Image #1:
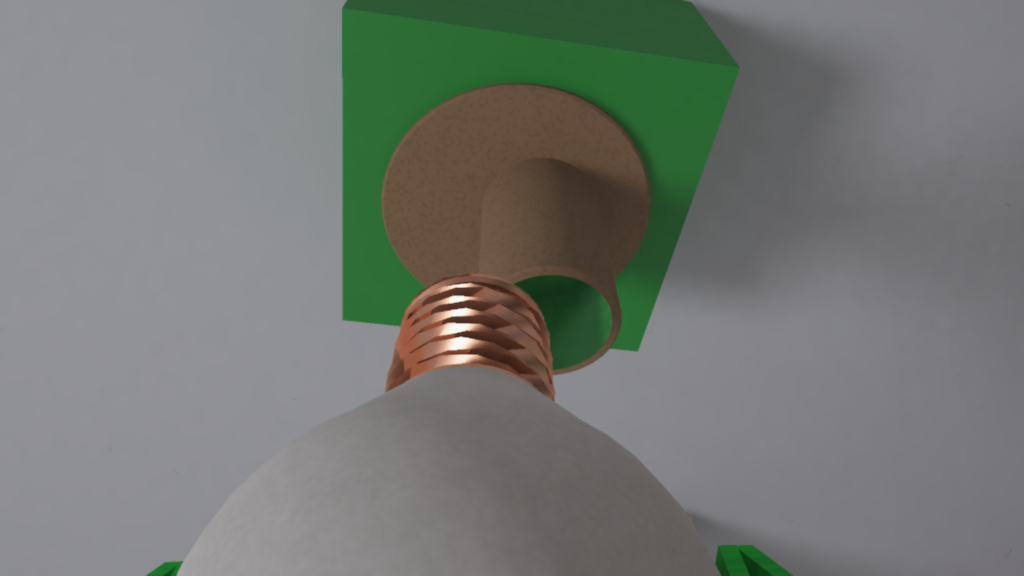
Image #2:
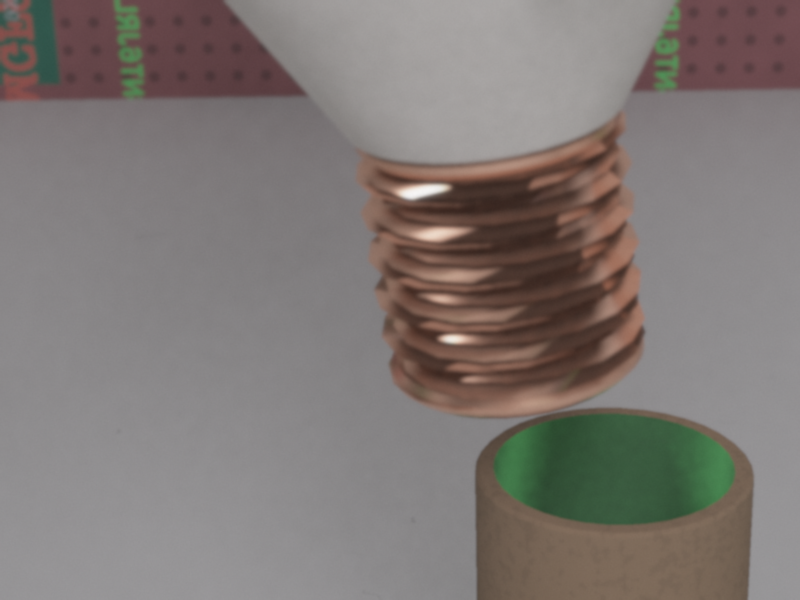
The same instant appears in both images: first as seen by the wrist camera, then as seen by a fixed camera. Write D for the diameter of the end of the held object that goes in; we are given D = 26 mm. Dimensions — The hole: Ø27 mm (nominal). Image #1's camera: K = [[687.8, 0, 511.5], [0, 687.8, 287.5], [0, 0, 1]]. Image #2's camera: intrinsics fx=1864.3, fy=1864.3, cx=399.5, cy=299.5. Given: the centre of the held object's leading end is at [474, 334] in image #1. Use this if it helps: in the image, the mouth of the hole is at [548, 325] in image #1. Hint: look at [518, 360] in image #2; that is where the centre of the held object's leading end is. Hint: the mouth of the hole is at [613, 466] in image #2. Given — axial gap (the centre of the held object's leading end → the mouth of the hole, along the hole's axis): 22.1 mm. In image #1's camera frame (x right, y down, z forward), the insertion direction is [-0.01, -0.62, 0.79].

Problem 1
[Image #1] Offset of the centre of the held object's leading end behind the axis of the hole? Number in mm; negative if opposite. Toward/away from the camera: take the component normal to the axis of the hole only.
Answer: -17.6
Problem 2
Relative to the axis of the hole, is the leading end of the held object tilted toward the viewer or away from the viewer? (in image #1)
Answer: away
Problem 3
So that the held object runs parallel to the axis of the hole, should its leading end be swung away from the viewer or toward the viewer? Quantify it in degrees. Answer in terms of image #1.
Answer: toward, 7°
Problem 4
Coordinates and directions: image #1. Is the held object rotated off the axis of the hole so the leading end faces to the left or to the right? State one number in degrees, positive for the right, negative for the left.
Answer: 0
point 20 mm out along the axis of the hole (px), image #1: [554, 394]
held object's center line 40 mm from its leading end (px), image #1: [462, 520]
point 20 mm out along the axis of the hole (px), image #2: [616, 301]
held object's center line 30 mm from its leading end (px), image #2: [479, 70]
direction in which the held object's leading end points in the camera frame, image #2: [0.14, 0.90, 0.41]
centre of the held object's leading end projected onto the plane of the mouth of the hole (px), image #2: [518, 555]
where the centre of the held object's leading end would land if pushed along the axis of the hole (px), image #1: [478, 259]
